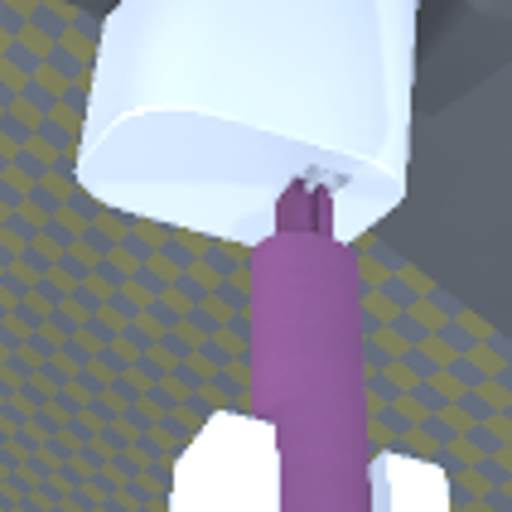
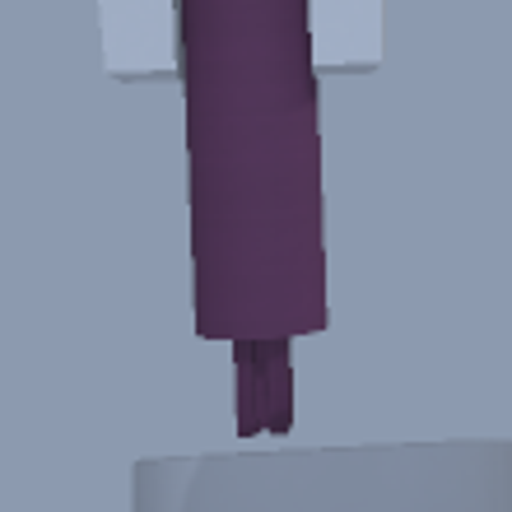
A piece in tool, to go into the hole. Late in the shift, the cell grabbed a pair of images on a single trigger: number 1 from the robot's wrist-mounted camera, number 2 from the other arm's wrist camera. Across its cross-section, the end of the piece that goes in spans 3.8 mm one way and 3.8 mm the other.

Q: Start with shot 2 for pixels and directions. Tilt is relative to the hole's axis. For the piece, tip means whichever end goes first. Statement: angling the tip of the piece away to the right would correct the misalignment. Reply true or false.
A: false

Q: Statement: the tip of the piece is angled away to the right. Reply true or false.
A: true
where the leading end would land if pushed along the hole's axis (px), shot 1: [305, 176]
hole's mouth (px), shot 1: [322, 180]
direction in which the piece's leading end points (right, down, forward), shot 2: [0.04, 1.00, 0.04]

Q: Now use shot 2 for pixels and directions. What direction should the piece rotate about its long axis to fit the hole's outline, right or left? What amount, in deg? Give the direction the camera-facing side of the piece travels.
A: Hard to tell from this view: somewhere between 26° left and 16° right. I'd look again from closer, or from another side.
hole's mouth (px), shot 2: [242, 454]
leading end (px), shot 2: [266, 429]
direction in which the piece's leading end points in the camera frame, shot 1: [-0.02, -0.62, 0.78]
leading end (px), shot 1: [303, 193]
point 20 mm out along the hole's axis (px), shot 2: [240, 190]

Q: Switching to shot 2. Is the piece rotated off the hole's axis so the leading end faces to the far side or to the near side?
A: far side

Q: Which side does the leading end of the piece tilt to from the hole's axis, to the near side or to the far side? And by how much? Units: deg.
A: 16° to the far side

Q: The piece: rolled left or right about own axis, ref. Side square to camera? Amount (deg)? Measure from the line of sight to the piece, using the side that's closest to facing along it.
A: Can't tell exactly from this view: somewhere between 39° left and 3° right. A closer look or another angle would help.
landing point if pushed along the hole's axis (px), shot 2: [266, 453]
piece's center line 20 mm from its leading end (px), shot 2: [254, 164]
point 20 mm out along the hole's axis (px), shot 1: [302, 395]

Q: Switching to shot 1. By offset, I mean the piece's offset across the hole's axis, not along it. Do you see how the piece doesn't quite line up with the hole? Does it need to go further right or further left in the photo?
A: It needs to go further right.

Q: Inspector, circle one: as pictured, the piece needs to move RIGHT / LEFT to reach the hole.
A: Right
